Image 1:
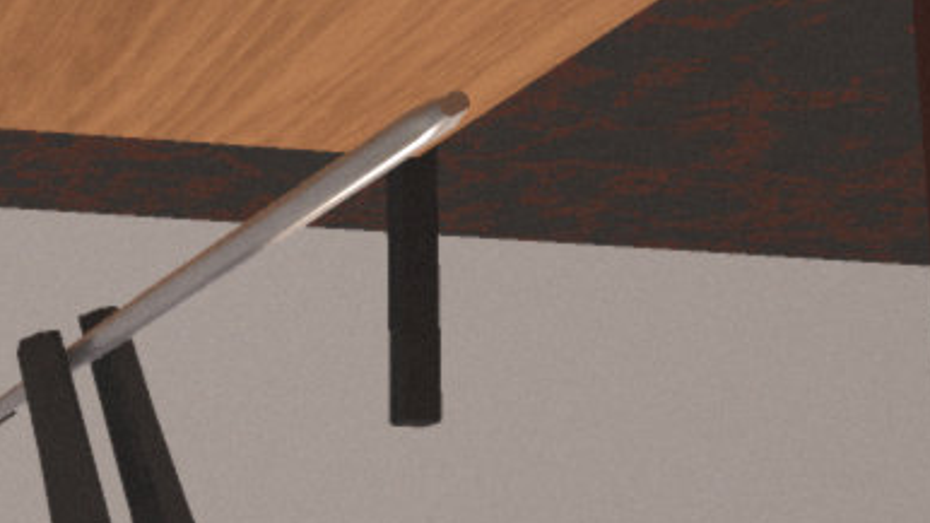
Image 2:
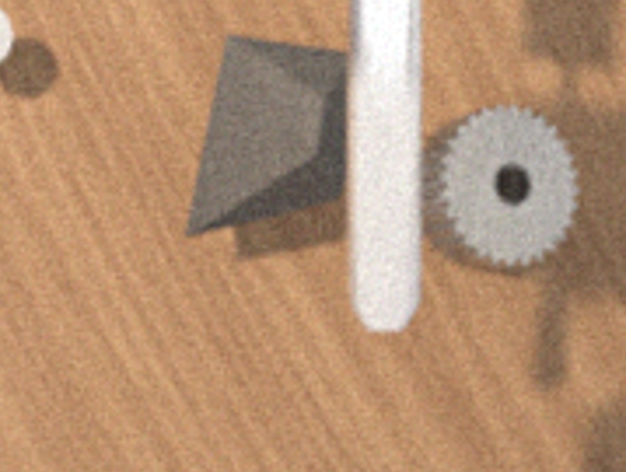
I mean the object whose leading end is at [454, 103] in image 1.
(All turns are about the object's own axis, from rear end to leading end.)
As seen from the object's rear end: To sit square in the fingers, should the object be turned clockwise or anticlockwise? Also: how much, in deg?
anticlockwise, 4°
